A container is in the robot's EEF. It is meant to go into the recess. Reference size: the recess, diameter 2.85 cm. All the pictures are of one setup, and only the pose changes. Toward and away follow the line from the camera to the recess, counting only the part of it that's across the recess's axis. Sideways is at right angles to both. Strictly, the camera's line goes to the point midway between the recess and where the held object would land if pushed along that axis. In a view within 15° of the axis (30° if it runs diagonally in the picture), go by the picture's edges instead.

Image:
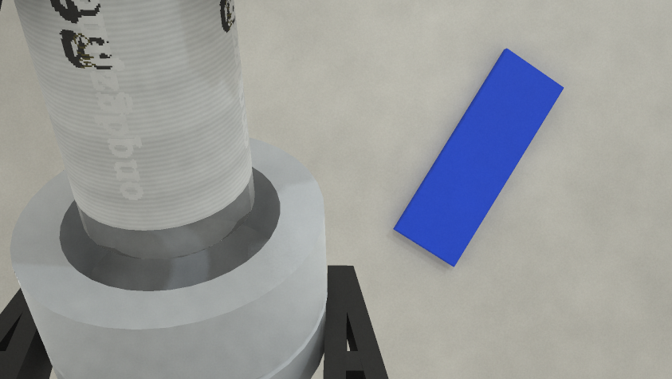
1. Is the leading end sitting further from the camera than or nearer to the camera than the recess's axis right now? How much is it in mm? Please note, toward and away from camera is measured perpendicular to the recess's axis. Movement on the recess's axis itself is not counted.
0 mm

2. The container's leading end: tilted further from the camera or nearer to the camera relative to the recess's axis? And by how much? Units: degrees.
0°
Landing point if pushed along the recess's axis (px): x=172, y=214
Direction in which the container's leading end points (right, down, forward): [0.00, 0.78, 0.62]
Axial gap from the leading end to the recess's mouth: 0 mm

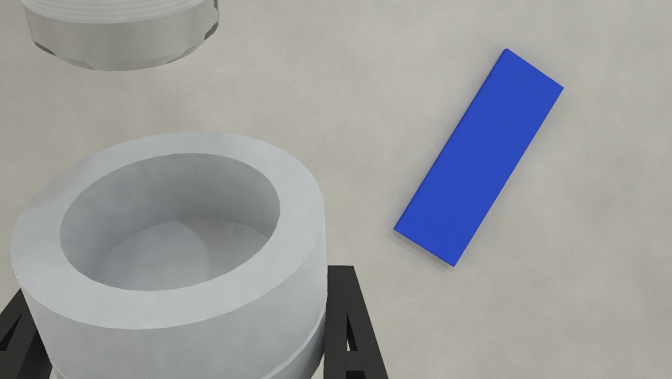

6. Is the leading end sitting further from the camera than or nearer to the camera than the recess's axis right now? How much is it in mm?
8 mm further

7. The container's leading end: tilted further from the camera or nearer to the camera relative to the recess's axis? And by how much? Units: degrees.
1° nearer
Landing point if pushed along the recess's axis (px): x=159, y=180
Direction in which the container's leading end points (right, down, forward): [-0.03, 0.80, 0.60]
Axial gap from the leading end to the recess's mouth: 22 mm

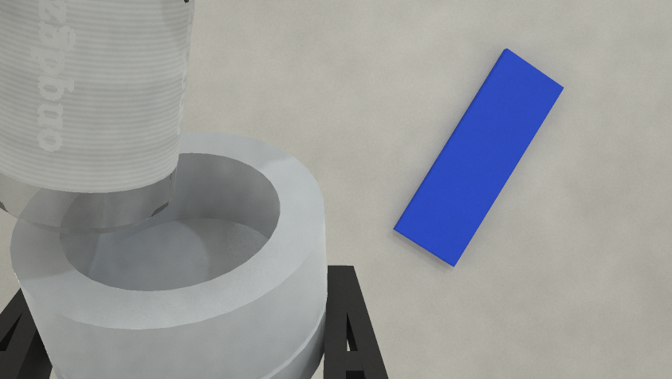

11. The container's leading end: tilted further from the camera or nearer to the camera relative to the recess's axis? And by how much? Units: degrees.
7° nearer
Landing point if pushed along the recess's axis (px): x=91, y=228
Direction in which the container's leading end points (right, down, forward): [-0.20, 0.88, 0.43]
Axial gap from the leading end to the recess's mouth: 5 mm

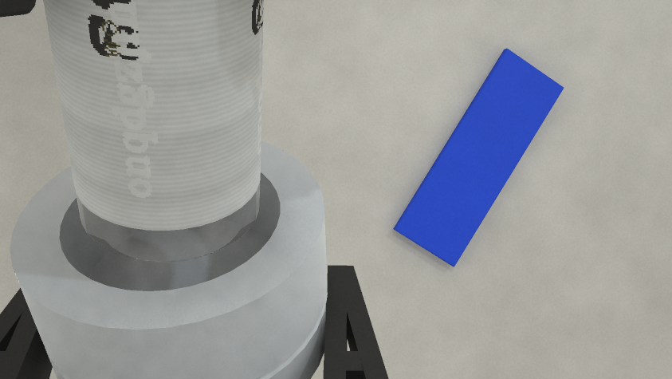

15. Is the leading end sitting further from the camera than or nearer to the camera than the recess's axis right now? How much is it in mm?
3 mm nearer

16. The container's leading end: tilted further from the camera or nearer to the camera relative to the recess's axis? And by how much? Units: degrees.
0°
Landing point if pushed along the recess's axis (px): x=174, y=225
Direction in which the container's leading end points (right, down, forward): [-0.09, 0.80, 0.59]
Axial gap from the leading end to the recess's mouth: 2 mm

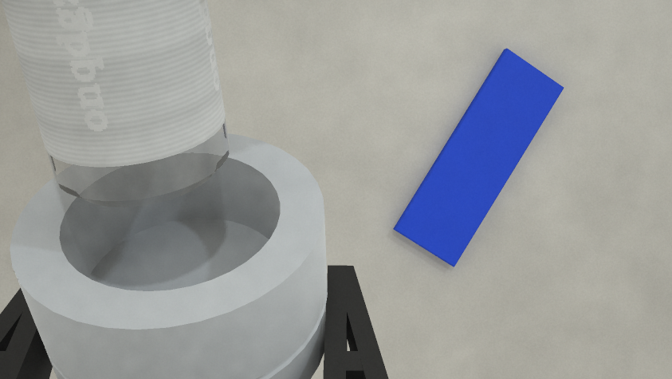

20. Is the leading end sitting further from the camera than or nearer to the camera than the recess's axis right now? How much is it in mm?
3 mm further

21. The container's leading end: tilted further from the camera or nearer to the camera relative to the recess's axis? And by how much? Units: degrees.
9° nearer
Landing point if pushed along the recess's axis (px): x=154, y=203
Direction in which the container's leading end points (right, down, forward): [0.05, 0.87, 0.50]
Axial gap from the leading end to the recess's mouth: 5 mm

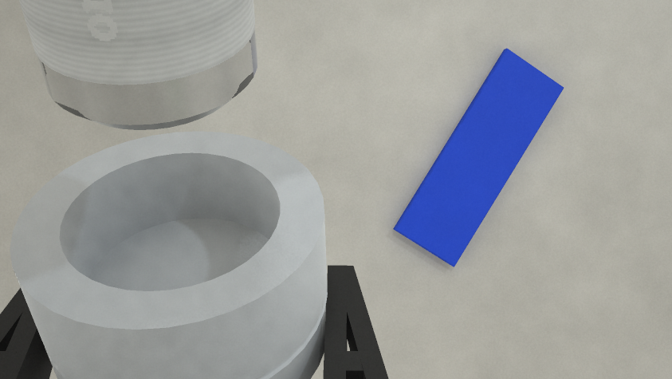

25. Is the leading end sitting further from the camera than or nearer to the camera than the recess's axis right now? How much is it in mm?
5 mm nearer

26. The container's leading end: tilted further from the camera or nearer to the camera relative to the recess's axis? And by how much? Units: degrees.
3° further
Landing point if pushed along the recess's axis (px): x=186, y=235
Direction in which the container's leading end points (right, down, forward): [-0.02, 0.76, 0.65]
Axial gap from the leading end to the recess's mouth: 22 mm

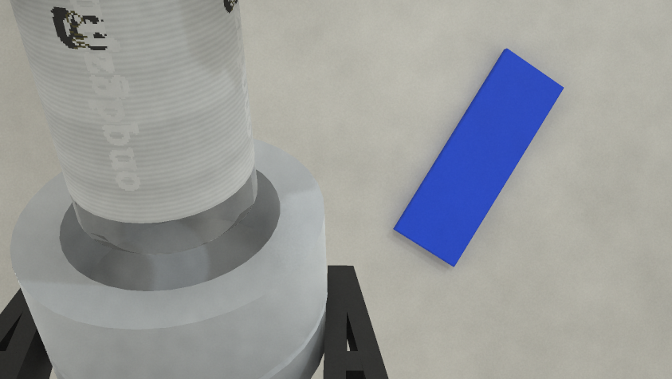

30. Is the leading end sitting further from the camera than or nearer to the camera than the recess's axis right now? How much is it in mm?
3 mm nearer

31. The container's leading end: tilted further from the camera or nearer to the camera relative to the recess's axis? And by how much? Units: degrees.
0°
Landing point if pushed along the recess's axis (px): x=175, y=228
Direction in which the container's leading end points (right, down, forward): [0.00, 0.78, 0.62]
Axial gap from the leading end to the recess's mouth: 4 mm

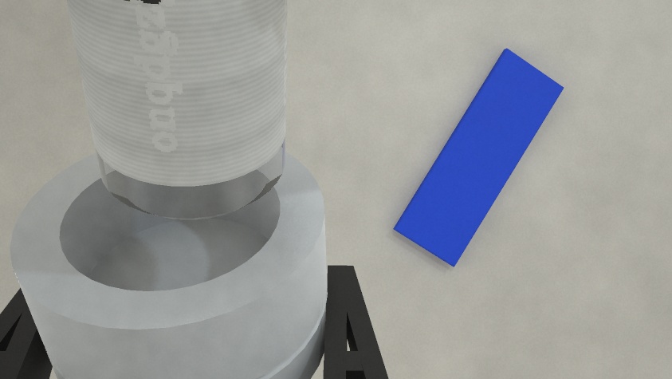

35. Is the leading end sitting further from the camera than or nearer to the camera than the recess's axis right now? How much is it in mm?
3 mm nearer

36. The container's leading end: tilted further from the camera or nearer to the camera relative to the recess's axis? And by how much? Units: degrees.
2° further
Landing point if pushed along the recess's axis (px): x=203, y=221
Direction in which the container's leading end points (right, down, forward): [-0.07, 0.77, 0.63]
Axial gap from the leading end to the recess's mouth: 8 mm
